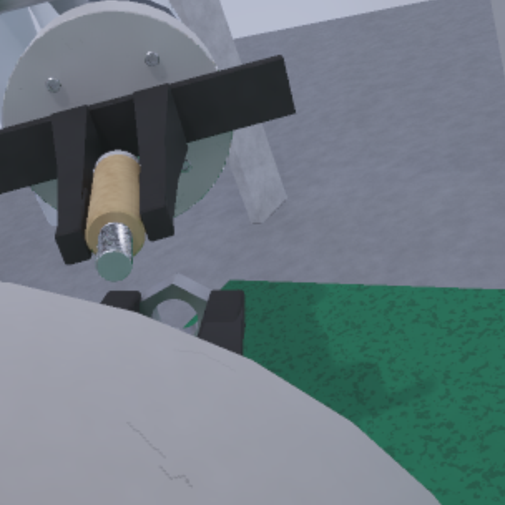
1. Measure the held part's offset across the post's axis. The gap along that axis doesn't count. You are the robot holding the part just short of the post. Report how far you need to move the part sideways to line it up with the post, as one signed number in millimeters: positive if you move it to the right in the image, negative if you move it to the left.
-13.1 mm
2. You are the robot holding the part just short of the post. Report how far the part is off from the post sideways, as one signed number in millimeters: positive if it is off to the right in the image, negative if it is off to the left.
+13.1 mm
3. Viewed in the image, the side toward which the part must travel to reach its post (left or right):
Left
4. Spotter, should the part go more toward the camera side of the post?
No
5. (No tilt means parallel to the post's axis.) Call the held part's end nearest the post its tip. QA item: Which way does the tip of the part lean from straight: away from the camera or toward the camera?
The tip leans 8° away from the camera.
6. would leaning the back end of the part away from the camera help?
yes
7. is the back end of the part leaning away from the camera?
no
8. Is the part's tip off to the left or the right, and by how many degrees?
The right, 11°
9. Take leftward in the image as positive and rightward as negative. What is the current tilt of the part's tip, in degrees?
-11°
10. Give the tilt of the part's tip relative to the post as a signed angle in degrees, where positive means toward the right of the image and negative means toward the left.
+11°
